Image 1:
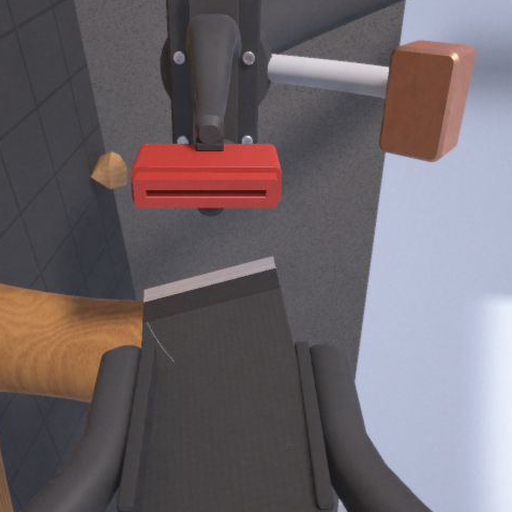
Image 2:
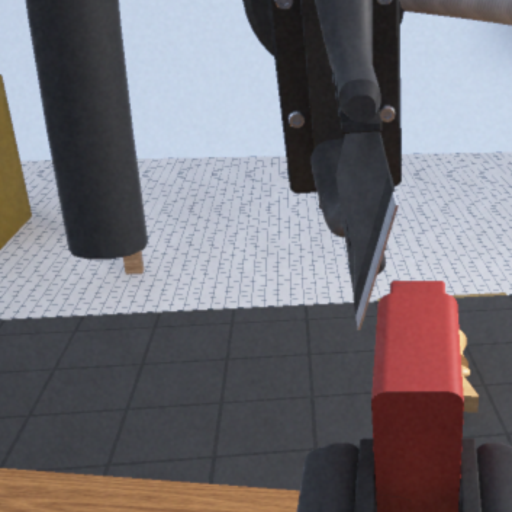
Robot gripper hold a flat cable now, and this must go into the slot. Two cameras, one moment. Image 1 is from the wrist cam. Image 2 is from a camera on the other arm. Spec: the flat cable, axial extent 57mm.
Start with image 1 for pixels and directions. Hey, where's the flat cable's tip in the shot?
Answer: (208, 274)
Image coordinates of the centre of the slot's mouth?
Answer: (205, 193)
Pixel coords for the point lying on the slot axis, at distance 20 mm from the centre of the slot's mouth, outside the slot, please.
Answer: (202, 229)
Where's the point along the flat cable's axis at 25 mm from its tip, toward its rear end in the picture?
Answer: (215, 362)
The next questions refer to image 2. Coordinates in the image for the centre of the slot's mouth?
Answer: (417, 377)
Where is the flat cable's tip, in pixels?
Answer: (376, 271)
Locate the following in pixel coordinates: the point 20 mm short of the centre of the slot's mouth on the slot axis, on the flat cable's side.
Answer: (417, 300)
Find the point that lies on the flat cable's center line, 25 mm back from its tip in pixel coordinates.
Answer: (362, 196)
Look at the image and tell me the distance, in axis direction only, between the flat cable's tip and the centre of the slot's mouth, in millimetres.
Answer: 27.0
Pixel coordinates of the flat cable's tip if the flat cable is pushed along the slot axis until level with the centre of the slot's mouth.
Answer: (369, 371)
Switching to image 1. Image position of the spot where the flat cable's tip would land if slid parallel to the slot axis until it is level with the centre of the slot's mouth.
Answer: (210, 220)
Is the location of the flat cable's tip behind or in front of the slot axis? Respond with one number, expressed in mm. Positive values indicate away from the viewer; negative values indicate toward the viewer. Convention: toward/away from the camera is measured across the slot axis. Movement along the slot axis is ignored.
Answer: +7.4
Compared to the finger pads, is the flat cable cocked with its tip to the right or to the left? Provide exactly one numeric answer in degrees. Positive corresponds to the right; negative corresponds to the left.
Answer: -5
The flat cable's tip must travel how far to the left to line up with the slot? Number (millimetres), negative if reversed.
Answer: +1.8
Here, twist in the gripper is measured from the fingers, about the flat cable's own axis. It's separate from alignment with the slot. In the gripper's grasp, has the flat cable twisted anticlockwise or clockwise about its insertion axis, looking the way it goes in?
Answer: Anticlockwise
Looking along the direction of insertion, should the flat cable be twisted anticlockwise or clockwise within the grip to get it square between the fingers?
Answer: clockwise
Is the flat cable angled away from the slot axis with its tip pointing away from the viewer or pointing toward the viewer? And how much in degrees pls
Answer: 9° toward
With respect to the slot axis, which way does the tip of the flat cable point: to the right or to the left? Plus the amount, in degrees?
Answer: 5° left
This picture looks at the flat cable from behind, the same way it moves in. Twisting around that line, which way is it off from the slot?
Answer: Counterclockwise.
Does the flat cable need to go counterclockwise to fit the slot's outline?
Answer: No
